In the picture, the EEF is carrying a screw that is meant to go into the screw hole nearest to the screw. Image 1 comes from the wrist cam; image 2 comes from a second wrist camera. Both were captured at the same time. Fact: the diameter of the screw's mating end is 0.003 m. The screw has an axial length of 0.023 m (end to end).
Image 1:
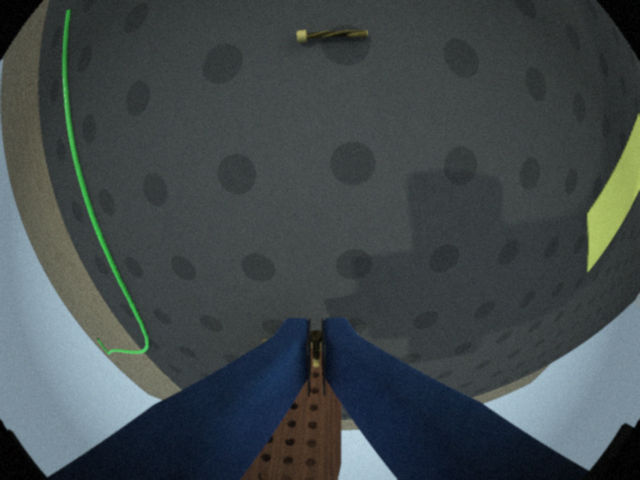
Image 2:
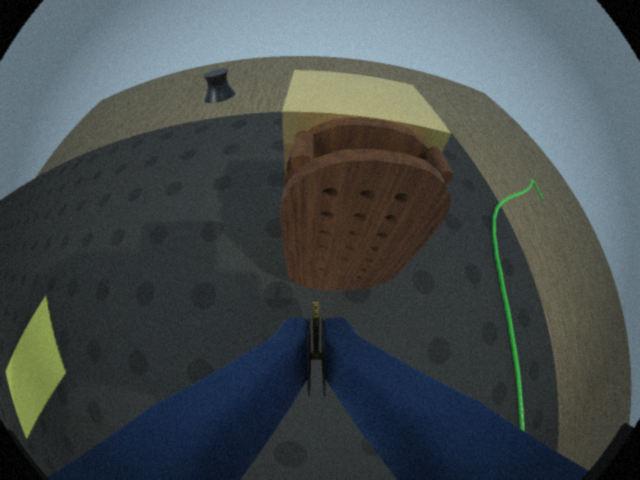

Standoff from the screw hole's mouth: 11 mm
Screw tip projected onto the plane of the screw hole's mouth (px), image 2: (315, 277)
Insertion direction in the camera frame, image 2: [-0.01, -0.86, 0.51]
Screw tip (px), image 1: (316, 364)
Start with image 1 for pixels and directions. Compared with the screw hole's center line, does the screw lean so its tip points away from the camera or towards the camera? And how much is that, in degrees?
0 degrees
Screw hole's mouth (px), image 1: (315, 374)
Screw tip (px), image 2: (315, 302)
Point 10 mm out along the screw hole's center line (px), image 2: (316, 300)
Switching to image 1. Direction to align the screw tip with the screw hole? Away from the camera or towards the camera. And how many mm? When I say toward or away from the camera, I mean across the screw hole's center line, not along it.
Away, 1 mm
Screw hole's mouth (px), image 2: (316, 277)
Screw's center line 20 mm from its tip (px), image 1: (316, 339)
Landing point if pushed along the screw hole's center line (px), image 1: (316, 375)
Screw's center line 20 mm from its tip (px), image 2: (316, 351)
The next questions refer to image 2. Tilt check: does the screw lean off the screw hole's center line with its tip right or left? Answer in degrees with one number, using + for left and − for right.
0
